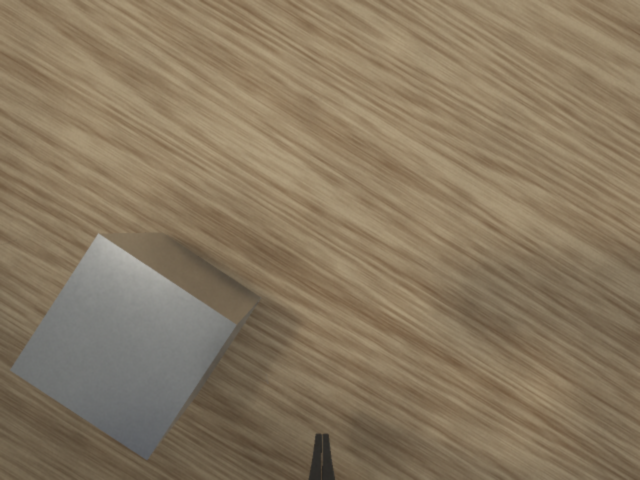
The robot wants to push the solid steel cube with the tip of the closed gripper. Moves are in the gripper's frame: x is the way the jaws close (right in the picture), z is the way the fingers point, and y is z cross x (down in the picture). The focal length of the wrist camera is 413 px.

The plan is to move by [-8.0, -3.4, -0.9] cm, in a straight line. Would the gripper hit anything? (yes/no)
yes

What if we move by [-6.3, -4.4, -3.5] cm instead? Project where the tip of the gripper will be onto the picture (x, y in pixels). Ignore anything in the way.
[76, 366]

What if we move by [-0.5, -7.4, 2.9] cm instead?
[311, 238]
